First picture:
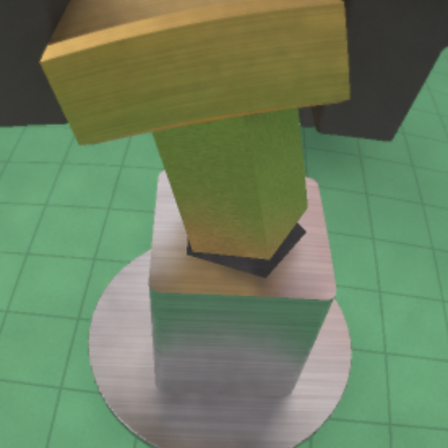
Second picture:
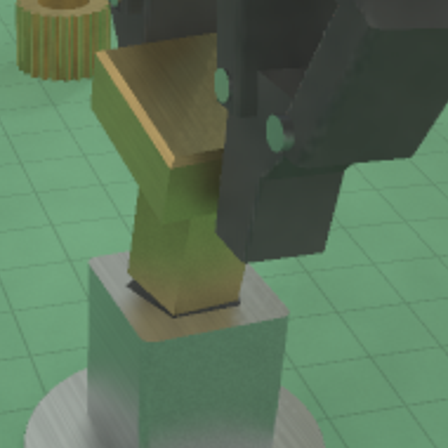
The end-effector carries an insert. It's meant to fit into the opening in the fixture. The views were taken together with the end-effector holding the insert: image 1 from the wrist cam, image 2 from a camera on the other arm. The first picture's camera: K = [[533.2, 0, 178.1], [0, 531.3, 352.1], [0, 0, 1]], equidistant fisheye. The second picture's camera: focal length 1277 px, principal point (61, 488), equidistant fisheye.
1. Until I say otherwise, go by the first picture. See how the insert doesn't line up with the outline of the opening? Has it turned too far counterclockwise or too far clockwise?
counterclockwise
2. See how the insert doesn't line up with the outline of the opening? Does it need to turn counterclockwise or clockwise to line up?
clockwise
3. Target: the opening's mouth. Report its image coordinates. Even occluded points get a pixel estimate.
(241, 227)
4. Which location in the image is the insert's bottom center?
(243, 216)
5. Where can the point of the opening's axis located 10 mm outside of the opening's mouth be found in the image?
(248, 180)
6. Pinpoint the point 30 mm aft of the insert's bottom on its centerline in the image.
(202, 40)
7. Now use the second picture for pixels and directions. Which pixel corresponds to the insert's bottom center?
(186, 274)
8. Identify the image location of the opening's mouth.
(186, 285)
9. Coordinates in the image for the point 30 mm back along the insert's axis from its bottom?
(210, 135)
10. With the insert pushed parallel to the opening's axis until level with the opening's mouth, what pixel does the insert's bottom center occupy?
(185, 285)
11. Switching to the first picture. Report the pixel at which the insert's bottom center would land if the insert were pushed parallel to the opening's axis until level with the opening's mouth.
(242, 226)
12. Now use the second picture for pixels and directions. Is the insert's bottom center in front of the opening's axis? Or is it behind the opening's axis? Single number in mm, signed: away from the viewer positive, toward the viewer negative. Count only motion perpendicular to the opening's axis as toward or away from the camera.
0
